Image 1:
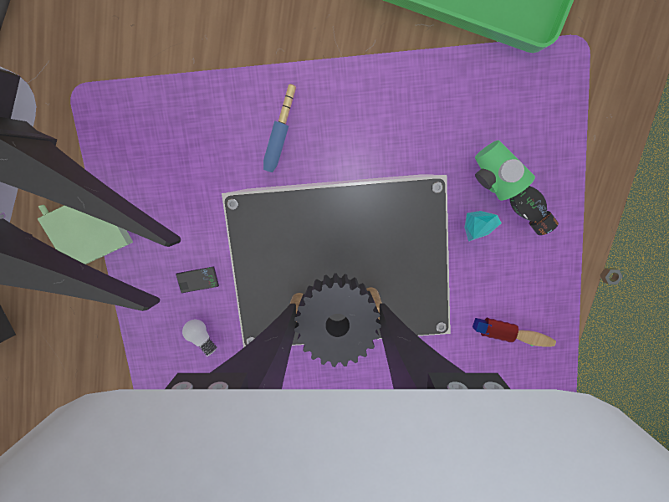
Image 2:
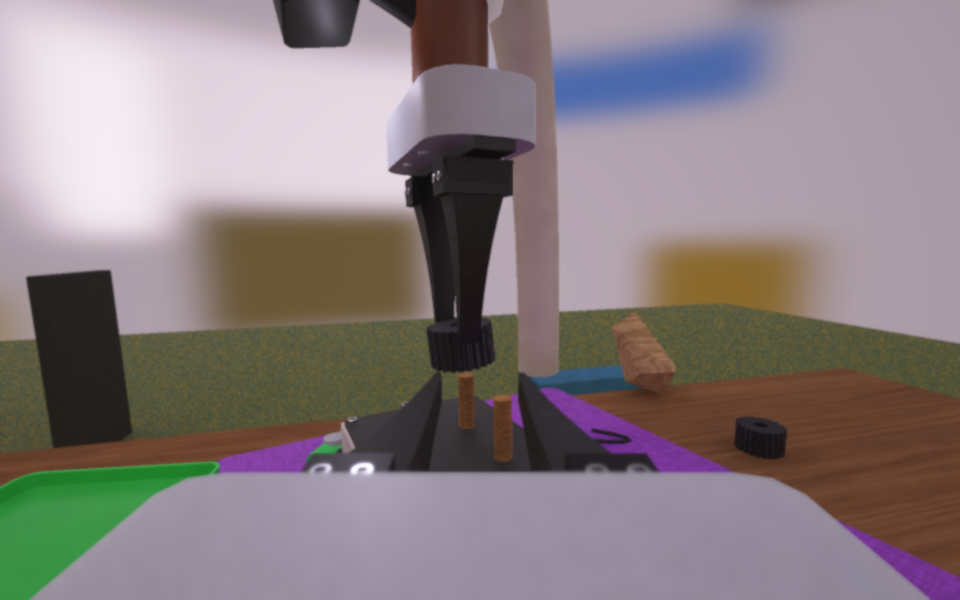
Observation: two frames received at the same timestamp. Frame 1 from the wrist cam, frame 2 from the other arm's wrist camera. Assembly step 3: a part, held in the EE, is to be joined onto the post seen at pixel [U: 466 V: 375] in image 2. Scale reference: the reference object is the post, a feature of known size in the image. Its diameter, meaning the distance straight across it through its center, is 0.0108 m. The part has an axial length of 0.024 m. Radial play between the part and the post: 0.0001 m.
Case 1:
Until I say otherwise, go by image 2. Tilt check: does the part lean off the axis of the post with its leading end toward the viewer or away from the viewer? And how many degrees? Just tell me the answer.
2° away
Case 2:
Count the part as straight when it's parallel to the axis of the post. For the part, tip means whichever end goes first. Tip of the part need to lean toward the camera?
Yes
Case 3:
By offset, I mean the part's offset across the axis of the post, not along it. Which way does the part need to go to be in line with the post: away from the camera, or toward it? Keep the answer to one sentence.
It needs to go away from the camera.
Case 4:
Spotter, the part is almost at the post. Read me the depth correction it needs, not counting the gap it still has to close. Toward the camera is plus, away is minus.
-24.7 mm
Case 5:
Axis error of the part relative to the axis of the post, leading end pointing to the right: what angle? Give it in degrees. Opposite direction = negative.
6
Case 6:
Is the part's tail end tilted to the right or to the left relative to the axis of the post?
left
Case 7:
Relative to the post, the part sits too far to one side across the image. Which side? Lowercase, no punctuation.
left
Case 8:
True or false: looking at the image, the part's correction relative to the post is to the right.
True
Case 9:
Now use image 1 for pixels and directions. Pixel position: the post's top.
[376, 316]
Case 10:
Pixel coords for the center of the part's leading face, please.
[337, 310]
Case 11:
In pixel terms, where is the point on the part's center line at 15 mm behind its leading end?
[337, 319]
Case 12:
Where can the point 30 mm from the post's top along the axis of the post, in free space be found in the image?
[382, 340]
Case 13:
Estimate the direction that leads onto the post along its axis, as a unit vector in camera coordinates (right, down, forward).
[0.00, -0.19, 0.98]
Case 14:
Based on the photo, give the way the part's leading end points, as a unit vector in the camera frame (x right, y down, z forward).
[-0.01, -0.09, 1.00]
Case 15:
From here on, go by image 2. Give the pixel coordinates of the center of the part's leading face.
[463, 361]
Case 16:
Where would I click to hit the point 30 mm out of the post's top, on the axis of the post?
[465, 332]
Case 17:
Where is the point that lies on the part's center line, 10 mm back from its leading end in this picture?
[461, 346]
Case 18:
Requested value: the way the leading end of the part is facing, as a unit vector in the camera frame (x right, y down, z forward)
[0.11, 0.98, 0.17]
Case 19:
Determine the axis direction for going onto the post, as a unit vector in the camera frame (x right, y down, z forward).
[0.01, 0.99, 0.13]
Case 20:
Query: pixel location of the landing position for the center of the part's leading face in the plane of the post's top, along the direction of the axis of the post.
[463, 387]
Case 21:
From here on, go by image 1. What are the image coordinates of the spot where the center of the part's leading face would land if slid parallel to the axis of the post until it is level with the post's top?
[337, 299]
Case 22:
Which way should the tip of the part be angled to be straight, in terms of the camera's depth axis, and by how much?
Toward the camera, 6°
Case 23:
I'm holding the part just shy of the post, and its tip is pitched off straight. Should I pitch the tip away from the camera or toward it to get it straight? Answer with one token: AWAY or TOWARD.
TOWARD
